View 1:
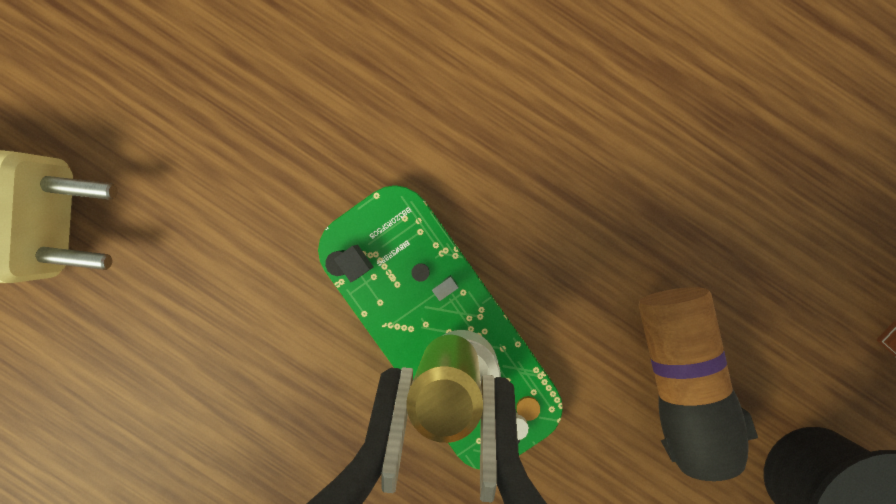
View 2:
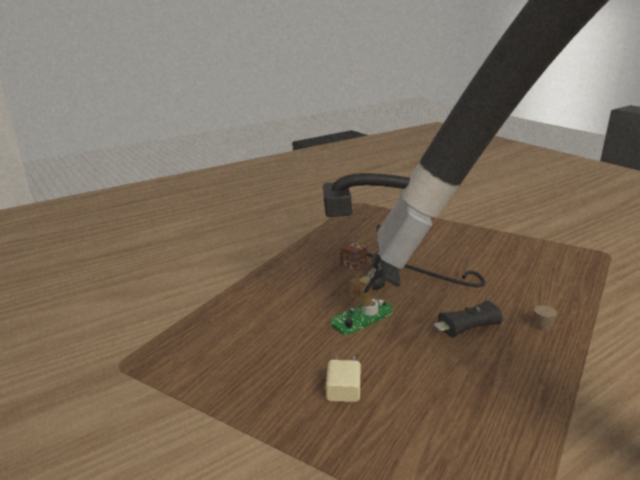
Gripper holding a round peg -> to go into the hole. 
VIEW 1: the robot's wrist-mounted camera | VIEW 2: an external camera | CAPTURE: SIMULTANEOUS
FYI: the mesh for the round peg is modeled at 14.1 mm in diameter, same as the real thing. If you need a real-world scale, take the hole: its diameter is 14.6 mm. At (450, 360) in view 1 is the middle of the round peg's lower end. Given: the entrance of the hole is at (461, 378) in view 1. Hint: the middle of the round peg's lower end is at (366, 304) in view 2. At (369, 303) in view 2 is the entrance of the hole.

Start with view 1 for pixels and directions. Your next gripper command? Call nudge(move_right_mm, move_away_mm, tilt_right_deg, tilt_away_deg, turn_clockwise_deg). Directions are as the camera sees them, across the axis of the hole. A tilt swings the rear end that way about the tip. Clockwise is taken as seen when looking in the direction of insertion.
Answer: nudge(2.9, 4.4, 1, 3, 0)
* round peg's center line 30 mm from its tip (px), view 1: (445, 396)
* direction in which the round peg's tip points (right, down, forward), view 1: [0.04, -0.01, 1.00]
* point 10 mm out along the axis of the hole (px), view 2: (370, 296)
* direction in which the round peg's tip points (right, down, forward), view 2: [0.06, 0.90, 0.44]
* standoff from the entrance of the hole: 0.4 mm
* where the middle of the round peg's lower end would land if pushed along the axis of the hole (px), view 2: (366, 304)
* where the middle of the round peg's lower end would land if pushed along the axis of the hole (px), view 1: (450, 360)

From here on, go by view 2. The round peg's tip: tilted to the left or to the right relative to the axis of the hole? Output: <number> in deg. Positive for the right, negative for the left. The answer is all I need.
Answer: 2.5

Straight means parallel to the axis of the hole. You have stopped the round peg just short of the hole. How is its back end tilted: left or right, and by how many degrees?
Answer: Left, 2.5°
